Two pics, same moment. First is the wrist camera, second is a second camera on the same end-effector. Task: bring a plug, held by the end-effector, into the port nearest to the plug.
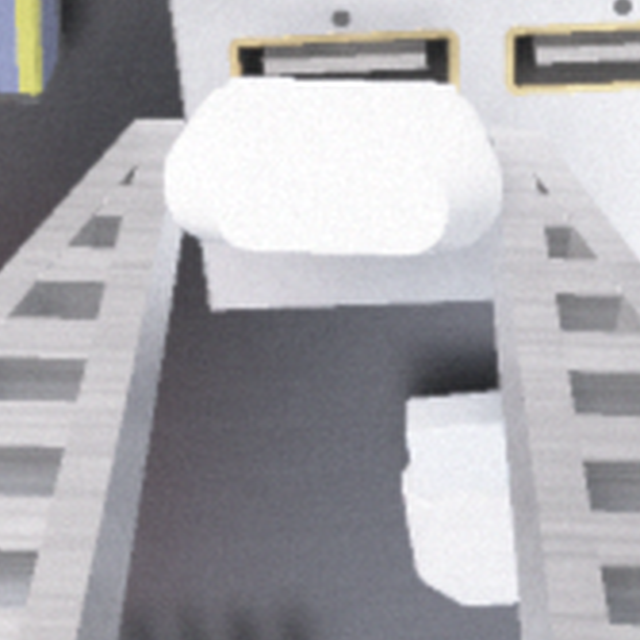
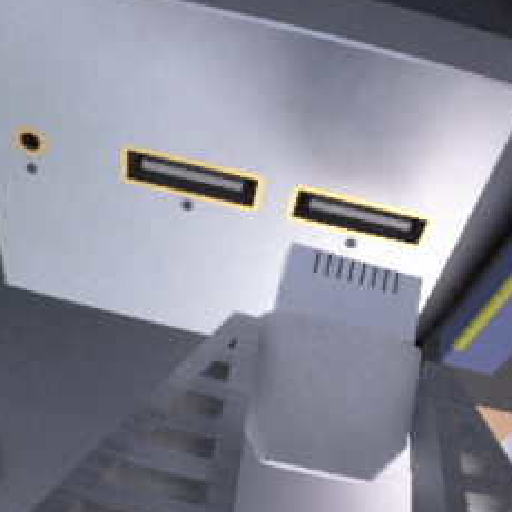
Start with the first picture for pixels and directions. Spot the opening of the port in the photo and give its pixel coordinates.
(344, 68)
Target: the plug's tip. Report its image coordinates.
(342, 109)
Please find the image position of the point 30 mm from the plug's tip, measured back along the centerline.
(331, 197)
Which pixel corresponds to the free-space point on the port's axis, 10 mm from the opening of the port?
(342, 121)
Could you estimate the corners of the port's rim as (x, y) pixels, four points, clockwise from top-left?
(236, 46), (449, 36), (451, 90), (242, 99)
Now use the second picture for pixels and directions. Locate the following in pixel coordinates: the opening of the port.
(360, 218)
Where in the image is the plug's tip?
(354, 265)
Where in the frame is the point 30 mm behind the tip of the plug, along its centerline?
(319, 453)
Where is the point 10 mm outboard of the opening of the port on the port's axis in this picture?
(356, 262)
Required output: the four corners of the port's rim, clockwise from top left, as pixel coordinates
(298, 189), (429, 220), (417, 246), (291, 216)
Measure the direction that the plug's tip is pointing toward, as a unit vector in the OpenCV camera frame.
[0.17, -0.88, 0.45]
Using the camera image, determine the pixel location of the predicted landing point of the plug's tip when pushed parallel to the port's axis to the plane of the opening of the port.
(358, 223)
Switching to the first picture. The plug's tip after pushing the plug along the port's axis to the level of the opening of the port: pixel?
(344, 58)
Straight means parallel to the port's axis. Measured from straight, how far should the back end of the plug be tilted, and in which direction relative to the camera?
21°, away from the camera
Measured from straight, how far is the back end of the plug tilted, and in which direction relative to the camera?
21°, toward the camera
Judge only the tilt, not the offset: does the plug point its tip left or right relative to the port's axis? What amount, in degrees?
right, 1°
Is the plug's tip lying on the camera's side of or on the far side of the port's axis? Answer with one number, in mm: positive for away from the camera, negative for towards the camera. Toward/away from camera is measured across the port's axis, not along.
-1.2
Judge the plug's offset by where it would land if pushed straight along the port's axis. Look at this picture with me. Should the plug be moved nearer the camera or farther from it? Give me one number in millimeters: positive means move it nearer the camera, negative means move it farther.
-1.2 mm
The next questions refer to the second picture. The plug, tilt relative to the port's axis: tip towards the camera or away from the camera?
towards
